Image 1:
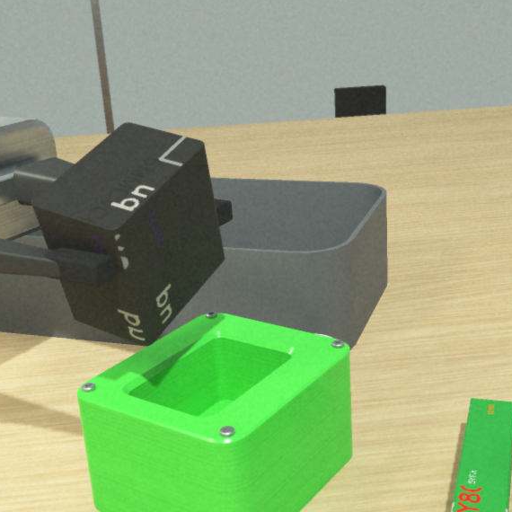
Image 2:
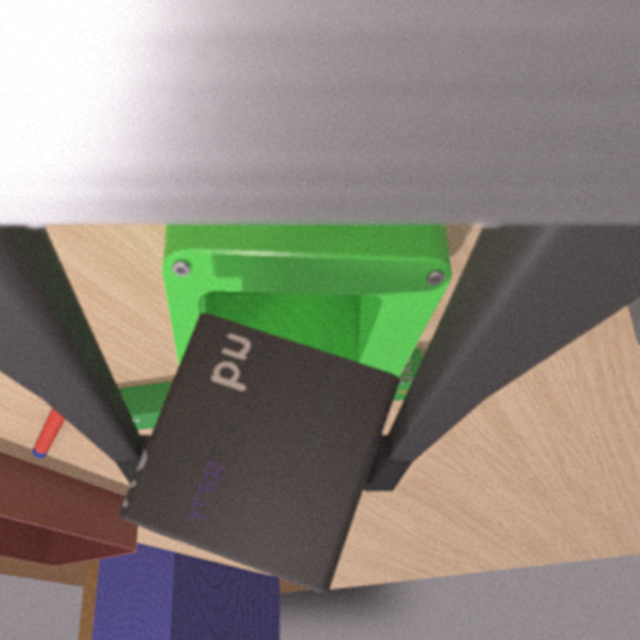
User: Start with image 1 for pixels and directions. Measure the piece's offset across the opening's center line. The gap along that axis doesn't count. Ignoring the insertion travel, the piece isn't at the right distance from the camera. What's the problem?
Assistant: It's too far from the camera.
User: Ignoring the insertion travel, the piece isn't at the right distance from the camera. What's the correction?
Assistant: Bring it closer to the camera.
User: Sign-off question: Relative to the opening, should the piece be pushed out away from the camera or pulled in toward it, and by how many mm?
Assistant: In toward the camera, 15.7 mm
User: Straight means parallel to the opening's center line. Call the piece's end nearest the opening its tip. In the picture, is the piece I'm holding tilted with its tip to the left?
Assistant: No
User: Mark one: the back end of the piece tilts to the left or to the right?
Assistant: left
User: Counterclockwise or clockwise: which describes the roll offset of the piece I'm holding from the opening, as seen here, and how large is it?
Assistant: Counterclockwise, 3°.
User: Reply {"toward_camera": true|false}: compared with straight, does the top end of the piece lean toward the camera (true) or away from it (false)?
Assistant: {"toward_camera": true}
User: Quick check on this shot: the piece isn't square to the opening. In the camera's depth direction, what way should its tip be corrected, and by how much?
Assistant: Toward the camera, 21°
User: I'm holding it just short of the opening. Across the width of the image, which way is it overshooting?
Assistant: To the left.
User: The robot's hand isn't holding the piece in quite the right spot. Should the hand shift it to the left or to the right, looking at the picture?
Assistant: It should shift it to the right.
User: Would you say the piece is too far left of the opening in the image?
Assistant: Yes
